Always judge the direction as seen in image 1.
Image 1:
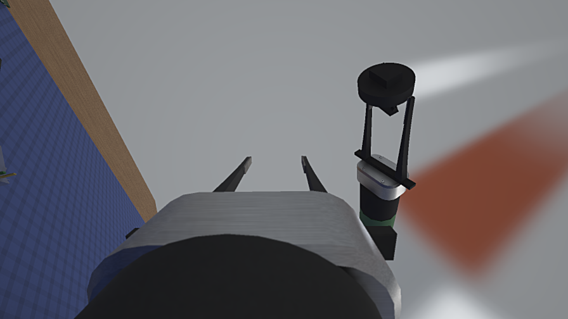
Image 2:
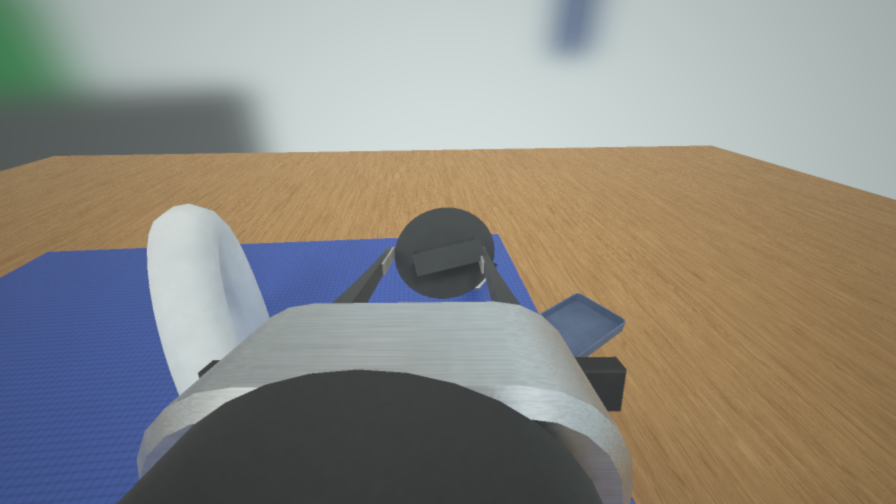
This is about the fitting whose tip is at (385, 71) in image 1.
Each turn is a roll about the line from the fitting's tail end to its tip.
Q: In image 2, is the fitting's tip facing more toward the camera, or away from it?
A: away
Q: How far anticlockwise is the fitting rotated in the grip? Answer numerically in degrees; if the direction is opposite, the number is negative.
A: -12.2
